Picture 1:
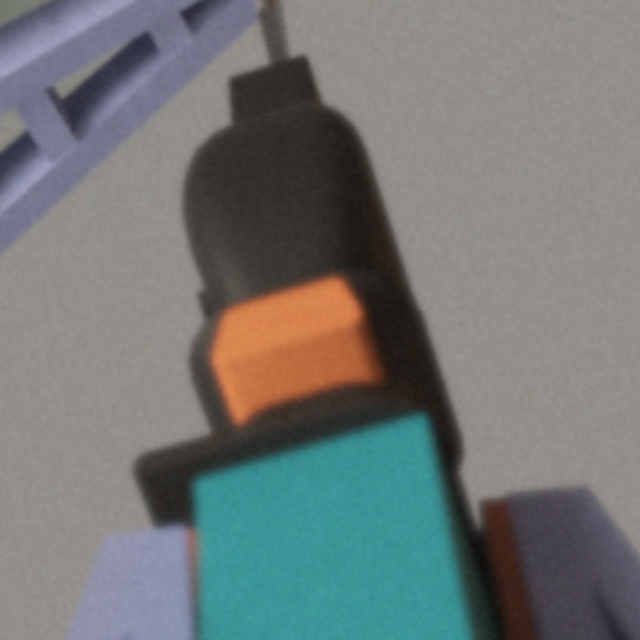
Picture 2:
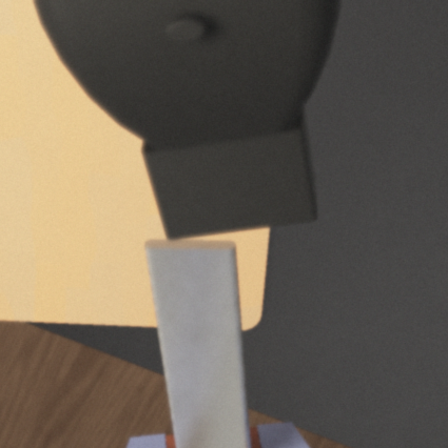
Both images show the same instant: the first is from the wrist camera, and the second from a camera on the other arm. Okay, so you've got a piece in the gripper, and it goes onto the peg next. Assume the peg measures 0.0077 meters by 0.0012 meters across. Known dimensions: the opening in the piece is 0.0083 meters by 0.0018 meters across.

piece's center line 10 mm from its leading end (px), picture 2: (218, 103)
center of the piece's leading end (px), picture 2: (242, 212)
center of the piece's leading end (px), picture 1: (293, 144)

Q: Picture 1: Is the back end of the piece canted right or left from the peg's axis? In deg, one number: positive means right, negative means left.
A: 0

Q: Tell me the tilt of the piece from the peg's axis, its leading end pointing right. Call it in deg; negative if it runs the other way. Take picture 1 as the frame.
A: 0
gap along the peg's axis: 4 mm
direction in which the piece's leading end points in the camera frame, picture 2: [0.21, 0.69, 0.69]
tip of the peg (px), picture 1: (277, 57)
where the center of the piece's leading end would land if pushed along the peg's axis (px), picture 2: (244, 246)
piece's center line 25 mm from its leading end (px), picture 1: (317, 326)
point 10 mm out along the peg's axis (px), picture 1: (289, 135)
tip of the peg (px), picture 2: (189, 244)
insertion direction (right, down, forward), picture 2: [0.09, 0.69, 0.72]
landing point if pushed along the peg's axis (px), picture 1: (289, 117)
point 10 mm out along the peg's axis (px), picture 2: (177, 142)

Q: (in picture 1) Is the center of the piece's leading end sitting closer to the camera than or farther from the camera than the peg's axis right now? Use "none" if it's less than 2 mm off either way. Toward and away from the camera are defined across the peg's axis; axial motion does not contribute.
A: farther

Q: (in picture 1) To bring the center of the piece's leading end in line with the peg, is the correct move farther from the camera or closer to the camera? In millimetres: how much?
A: 5 mm closer
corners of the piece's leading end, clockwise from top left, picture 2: (172, 202), (316, 182), (318, 223), (166, 243)

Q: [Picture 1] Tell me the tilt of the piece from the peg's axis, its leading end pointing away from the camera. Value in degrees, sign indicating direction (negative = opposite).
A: 7

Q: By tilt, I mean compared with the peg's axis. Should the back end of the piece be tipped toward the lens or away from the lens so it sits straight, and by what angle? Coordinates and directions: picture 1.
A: Away from the lens, 7°

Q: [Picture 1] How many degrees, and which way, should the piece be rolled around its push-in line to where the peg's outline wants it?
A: 4° clockwise.

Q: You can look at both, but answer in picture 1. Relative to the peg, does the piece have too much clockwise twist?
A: No.
